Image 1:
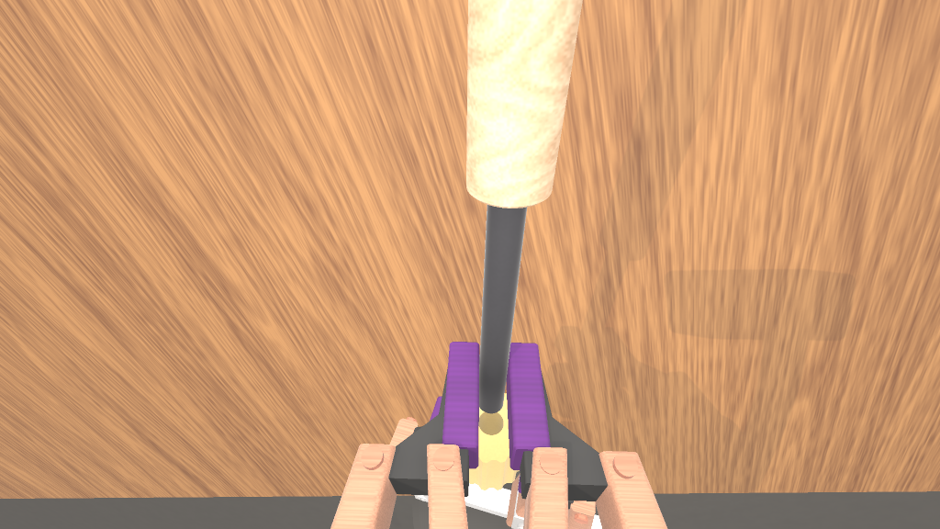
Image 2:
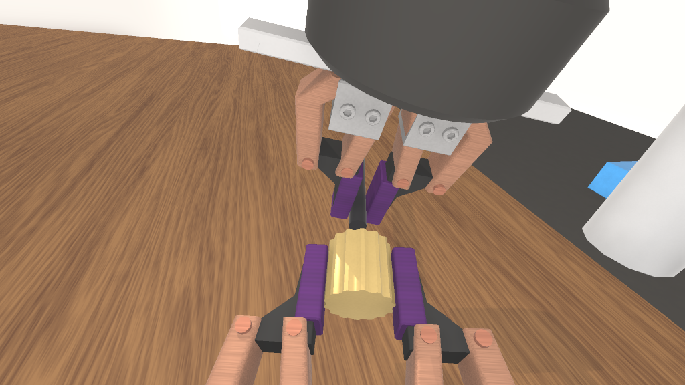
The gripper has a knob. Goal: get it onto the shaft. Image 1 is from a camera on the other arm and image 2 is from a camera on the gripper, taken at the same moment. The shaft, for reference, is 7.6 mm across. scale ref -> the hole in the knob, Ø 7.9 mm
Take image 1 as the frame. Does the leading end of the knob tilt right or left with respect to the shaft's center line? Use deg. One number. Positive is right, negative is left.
-1
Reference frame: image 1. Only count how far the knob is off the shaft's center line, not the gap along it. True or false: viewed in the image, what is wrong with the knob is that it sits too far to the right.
True
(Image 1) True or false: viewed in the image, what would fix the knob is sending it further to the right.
False
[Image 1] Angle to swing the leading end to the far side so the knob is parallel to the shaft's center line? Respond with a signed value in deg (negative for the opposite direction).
5
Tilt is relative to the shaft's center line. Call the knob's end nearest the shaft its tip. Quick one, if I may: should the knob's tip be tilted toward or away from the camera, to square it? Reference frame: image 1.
Away
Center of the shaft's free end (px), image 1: [490, 401]
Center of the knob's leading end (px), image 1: [491, 422]
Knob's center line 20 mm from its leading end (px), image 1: [489, 448]
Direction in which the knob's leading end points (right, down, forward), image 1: [-0.02, -0.74, -0.67]
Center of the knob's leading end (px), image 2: [359, 246]
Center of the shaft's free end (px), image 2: [357, 226]
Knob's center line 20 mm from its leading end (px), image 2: [359, 295]
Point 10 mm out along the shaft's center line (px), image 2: [357, 244]
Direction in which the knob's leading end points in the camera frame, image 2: [0.06, -0.70, 0.71]
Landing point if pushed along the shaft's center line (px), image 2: [359, 226]
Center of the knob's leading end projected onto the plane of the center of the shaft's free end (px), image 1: [492, 402]
